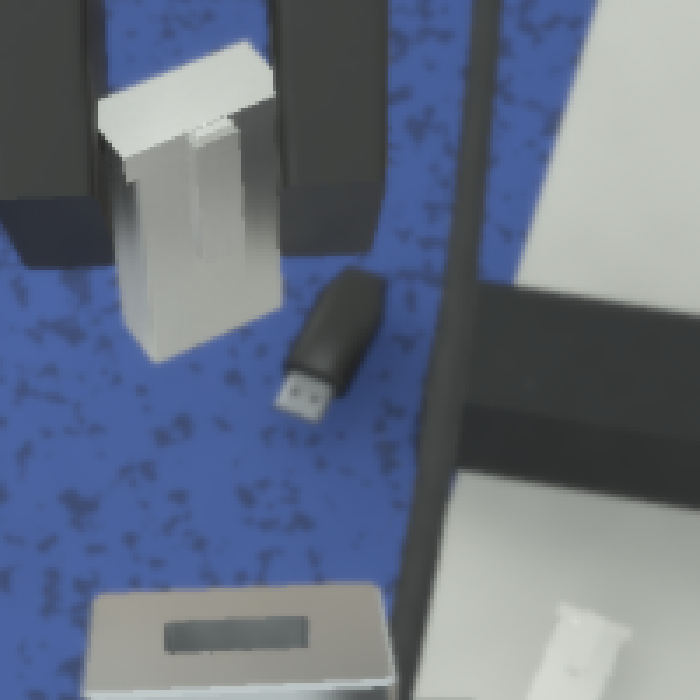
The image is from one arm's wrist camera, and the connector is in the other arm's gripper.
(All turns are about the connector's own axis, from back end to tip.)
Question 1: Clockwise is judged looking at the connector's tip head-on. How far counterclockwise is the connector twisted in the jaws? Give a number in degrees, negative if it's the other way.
-28
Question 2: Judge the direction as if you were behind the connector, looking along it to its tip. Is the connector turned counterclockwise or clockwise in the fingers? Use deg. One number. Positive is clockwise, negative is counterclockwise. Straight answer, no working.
-28
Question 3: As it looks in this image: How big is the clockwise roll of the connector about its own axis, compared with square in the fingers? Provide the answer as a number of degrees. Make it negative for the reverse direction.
-28
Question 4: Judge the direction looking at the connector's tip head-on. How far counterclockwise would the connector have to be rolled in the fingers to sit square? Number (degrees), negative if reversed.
28
